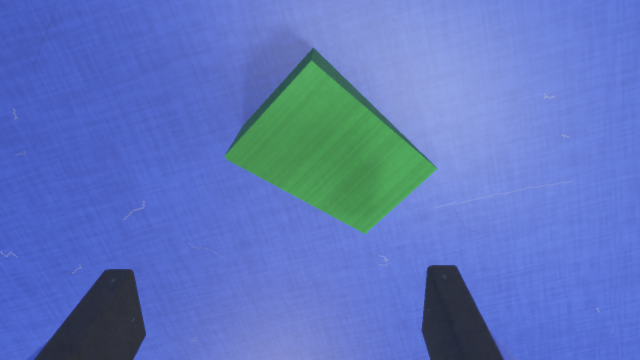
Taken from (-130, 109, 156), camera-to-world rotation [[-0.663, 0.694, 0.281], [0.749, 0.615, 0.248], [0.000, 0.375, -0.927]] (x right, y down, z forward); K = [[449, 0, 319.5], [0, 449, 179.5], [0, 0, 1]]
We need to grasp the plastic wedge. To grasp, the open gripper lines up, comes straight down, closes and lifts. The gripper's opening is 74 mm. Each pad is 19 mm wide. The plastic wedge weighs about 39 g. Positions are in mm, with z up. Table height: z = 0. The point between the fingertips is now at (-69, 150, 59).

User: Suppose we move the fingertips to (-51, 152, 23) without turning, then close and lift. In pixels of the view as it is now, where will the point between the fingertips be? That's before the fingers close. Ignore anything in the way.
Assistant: (261, 270)

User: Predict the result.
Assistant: The fingers miss it, and close on air.

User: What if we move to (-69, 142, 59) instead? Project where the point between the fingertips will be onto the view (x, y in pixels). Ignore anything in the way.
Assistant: (257, 283)

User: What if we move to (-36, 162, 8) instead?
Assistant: (262, 287)

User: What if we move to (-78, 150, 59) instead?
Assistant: (304, 280)

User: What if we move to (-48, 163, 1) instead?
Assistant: (284, 259)

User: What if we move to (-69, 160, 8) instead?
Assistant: (313, 230)

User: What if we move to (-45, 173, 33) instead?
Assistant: (293, 332)
